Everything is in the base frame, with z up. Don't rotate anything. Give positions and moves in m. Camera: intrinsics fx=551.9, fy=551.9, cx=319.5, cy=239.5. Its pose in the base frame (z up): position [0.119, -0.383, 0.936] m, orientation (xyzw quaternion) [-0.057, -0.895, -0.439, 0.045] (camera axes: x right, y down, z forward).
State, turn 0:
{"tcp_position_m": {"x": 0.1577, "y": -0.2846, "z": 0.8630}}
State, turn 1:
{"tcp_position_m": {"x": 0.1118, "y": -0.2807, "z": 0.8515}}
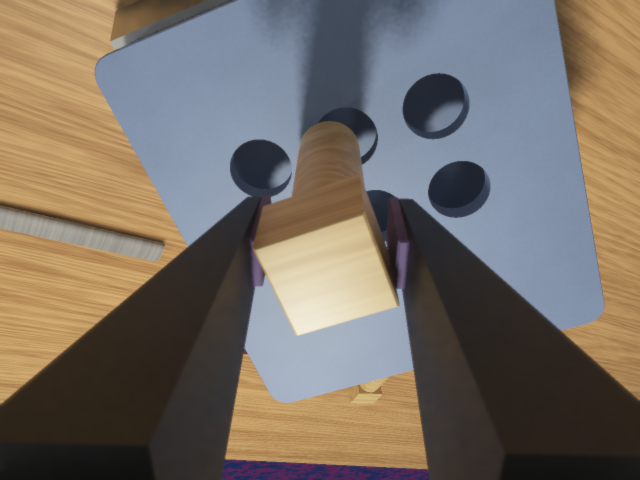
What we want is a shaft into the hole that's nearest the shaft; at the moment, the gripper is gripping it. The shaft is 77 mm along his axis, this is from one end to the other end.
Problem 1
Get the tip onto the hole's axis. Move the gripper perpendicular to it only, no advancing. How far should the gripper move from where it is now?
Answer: {"x": -0.0054, "y": -0.0027, "z": -0.0005}
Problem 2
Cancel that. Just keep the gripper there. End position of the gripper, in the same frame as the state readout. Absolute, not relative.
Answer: {"x": 0.1118, "y": -0.2807, "z": 0.8515}
